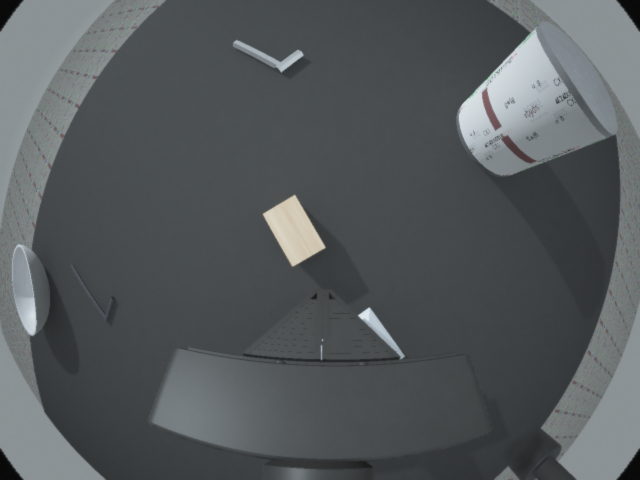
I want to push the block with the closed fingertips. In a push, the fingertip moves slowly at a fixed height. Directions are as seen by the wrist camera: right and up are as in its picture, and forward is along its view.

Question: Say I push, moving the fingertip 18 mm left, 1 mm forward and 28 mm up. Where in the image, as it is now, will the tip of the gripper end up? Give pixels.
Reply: (292, 245)

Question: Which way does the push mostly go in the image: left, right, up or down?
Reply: up

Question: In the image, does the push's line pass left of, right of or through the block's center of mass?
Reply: Left of it

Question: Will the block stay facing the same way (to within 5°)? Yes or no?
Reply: No

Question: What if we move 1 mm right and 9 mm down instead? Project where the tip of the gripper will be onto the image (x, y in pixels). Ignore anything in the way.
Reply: (325, 307)

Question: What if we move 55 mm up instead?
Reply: (323, 198)

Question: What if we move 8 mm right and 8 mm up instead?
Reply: (336, 279)

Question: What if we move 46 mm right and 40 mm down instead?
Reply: (394, 350)
